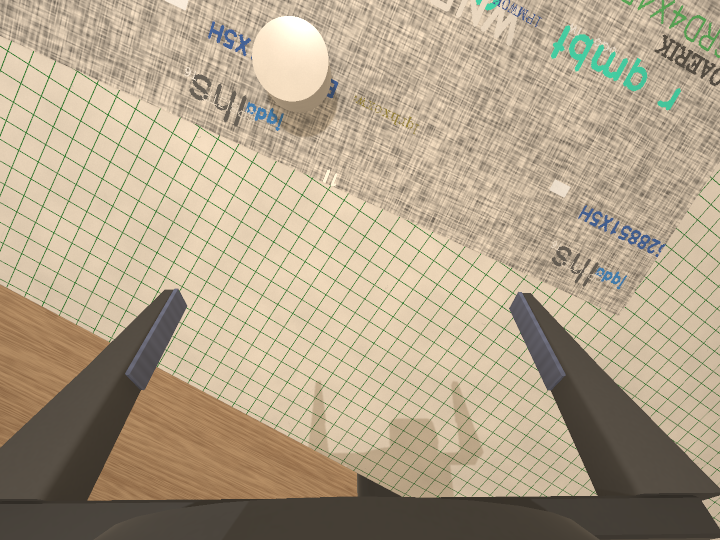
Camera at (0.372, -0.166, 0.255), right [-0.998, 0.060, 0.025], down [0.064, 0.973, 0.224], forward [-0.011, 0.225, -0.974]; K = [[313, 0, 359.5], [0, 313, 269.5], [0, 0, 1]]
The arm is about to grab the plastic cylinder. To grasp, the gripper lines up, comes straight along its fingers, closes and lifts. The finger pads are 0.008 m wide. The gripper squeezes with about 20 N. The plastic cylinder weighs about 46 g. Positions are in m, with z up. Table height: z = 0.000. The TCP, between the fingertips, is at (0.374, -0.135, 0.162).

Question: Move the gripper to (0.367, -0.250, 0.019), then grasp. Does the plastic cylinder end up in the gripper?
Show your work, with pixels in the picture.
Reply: Open fingertips: (274, 67) and (425, 71)
Their height above the table: 0.019 m
Way in: a finger hits the plastic cylinder at (270, 77).
Answer: No

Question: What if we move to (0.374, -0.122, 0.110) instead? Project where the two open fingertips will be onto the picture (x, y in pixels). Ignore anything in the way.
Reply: (246, 290) and (457, 292)

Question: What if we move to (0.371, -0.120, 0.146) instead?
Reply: (224, 321) and (497, 323)
